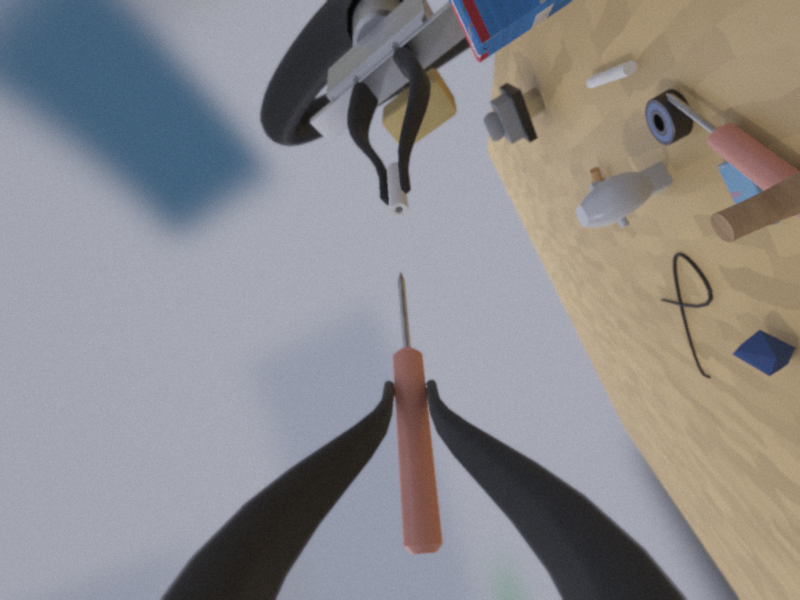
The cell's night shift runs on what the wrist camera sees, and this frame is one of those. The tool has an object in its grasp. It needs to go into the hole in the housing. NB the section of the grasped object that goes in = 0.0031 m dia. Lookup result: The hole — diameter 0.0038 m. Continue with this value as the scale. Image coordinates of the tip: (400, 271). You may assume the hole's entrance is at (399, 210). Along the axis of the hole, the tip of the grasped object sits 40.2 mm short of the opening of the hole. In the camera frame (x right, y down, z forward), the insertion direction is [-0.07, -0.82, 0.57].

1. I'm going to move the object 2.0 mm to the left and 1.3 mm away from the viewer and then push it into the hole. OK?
No. That move goes the wrong way. Shift the object 2.0 mm to the right and 1.3 mm away from the viewer. Then slide it straight in.
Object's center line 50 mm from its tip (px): (409, 380)
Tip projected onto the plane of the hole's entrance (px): (395, 208)
